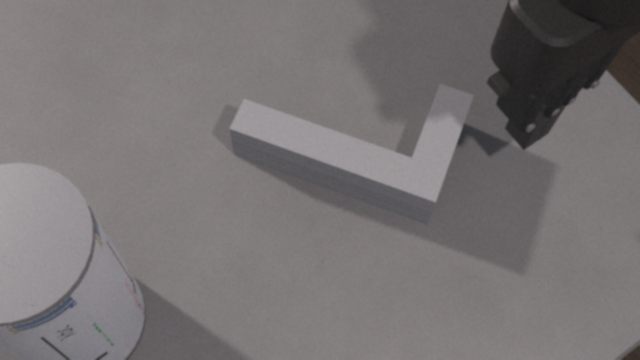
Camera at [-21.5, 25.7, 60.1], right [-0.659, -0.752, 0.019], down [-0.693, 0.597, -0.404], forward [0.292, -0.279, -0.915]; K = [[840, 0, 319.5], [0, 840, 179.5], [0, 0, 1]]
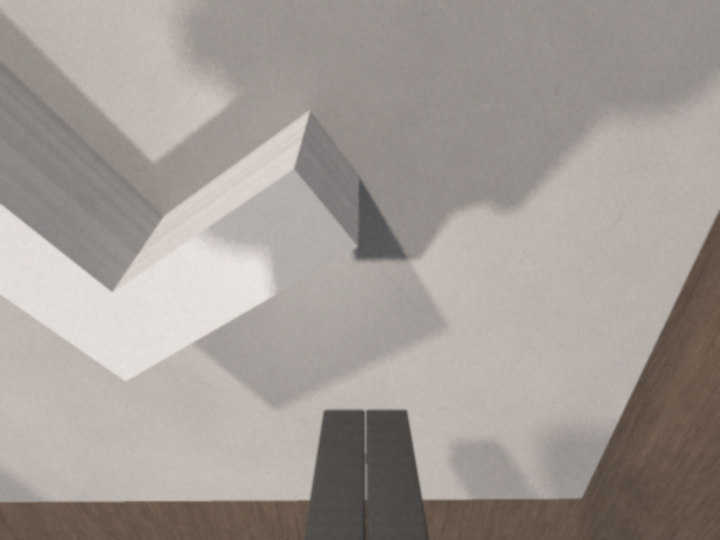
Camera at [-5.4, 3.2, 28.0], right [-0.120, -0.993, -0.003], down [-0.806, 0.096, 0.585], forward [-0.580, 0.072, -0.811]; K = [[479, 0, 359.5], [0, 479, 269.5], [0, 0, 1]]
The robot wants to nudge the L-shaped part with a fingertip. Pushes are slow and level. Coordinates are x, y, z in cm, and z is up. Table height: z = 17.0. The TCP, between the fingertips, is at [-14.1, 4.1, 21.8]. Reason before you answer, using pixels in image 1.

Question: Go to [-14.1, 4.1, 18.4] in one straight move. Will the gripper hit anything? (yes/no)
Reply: Path of the gripper's tip: [526, 130] to [511, 159]
Height above the table: 4.8 cm to 1.4 cm
Nothing is in the way.
Answer: no
